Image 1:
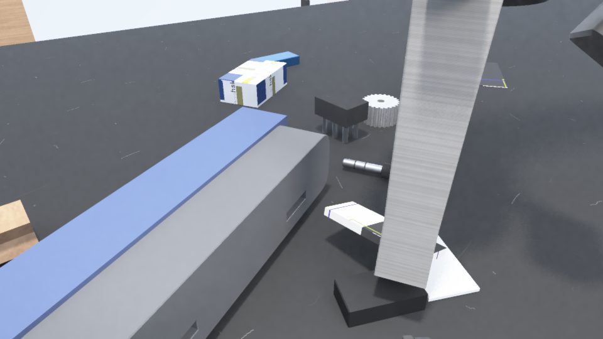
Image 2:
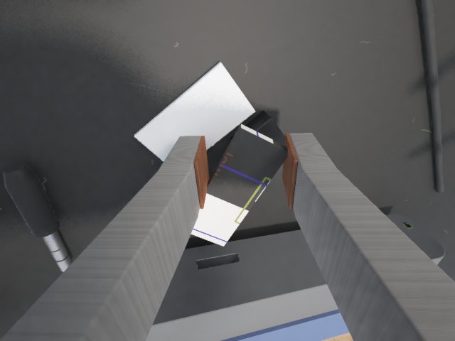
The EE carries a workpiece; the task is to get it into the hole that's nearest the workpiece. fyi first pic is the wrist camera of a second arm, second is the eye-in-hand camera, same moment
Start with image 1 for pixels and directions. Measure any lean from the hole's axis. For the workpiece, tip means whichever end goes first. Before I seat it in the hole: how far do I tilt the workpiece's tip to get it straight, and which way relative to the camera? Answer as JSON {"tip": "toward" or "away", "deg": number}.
{"tip": "toward", "deg": 21}
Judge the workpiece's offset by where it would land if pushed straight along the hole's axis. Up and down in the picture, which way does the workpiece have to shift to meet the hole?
Down
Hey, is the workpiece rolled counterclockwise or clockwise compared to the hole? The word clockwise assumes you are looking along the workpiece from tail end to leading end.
clockwise
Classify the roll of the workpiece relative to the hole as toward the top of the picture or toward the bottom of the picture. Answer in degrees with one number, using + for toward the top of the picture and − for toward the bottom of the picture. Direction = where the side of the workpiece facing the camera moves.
18
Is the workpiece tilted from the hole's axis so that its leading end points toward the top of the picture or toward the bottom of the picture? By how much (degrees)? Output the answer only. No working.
10° up
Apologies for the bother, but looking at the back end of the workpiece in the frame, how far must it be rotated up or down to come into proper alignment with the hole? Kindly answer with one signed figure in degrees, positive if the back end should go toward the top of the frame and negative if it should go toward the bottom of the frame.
+10°
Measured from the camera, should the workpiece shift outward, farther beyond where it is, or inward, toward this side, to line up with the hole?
Inward
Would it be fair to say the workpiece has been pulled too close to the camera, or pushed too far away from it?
pushed
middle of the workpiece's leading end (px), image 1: (338, 207)
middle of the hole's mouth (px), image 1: (296, 205)
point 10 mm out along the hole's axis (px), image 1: (312, 210)
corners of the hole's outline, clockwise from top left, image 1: (305, 190), (305, 198), (287, 221), (286, 213)
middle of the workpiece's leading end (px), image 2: (203, 235)
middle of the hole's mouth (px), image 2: (218, 260)
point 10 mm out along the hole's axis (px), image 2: (218, 249)
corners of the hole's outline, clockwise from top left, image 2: (196, 260), (237, 253), (239, 261), (198, 269)
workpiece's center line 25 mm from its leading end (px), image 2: (225, 201)
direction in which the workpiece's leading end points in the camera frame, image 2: [-0.45, 0.76, 0.47]
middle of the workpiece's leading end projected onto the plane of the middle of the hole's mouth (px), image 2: (203, 263)
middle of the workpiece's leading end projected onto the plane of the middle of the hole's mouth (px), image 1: (303, 197)
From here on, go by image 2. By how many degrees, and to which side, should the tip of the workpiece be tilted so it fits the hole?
23° to the right
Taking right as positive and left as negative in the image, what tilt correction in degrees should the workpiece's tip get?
23°
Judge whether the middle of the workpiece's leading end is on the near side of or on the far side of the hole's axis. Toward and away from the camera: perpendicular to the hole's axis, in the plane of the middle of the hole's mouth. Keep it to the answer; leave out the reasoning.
near side
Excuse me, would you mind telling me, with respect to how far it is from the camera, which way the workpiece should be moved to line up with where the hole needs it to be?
Farther from the camera
